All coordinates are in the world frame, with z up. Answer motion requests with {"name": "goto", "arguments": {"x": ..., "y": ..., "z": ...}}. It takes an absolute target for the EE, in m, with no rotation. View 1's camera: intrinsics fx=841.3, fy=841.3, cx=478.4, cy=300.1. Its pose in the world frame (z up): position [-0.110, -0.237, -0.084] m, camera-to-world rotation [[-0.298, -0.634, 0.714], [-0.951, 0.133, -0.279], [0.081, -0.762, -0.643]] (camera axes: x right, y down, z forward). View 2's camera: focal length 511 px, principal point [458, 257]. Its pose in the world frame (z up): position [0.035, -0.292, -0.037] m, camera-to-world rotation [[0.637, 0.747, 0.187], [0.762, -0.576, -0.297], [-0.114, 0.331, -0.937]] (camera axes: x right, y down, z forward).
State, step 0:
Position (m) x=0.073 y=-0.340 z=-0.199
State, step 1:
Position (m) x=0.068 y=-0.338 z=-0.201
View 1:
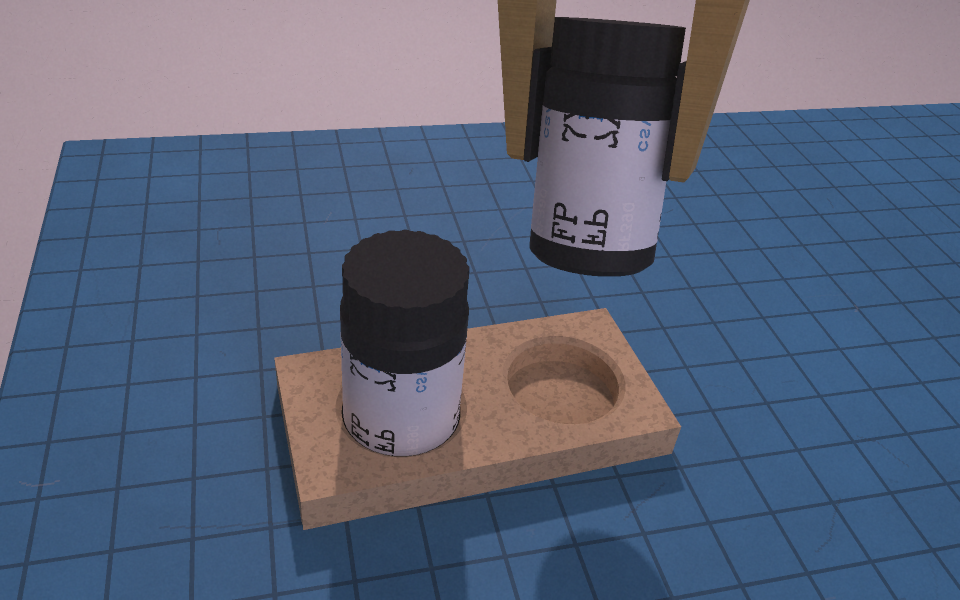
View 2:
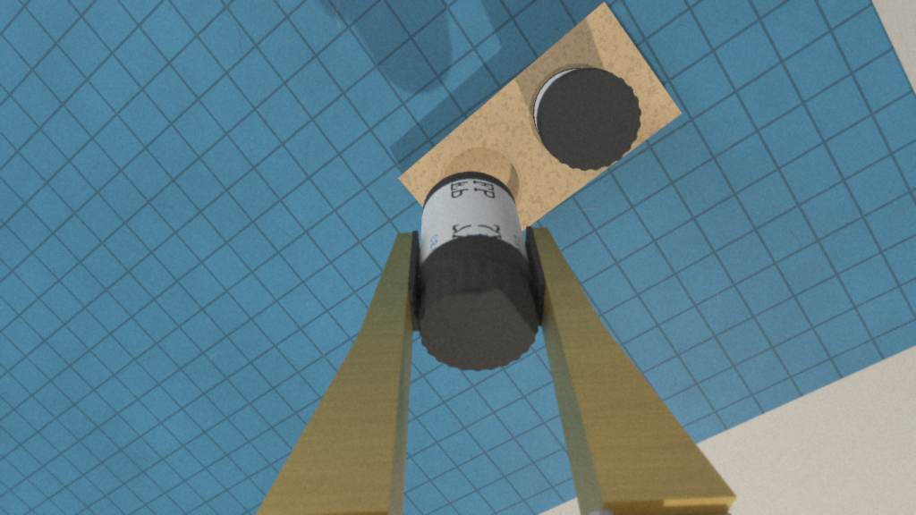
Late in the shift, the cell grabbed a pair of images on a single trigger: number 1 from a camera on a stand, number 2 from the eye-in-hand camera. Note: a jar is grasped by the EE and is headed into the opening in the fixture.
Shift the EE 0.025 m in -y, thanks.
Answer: {"name": "goto", "arguments": {"x": 0.068, "y": -0.363, "z": -0.201}}
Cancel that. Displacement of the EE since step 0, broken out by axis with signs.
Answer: x=-0.005 y=0.002 z=-0.002
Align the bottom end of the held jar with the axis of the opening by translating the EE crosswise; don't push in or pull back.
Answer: {"name": "goto", "arguments": {"x": 0.069, "y": -0.338, "z": -0.201}}
